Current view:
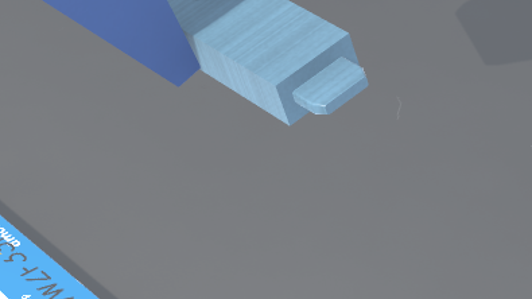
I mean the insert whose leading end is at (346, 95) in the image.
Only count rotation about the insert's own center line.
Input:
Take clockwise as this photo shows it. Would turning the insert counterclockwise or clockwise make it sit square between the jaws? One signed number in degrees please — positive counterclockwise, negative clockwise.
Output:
8.1
